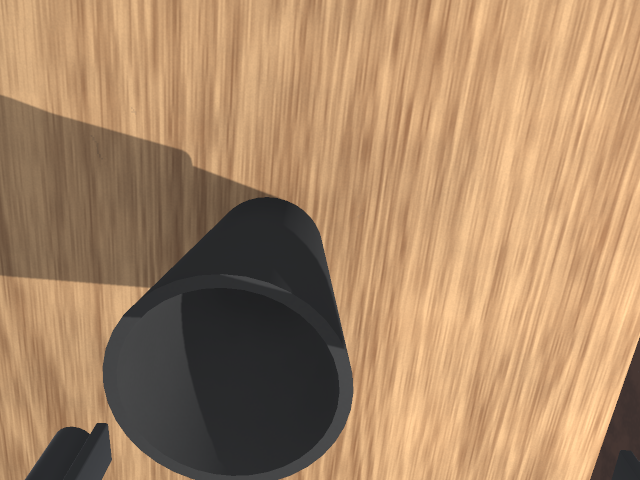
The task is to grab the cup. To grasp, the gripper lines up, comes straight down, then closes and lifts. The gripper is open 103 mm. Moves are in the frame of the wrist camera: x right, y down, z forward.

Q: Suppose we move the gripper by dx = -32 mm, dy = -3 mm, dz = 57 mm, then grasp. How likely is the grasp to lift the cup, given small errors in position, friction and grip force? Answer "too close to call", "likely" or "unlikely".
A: too close to call

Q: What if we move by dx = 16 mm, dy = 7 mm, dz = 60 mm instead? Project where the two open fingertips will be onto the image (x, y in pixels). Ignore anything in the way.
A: (233, 393) and (564, 410)
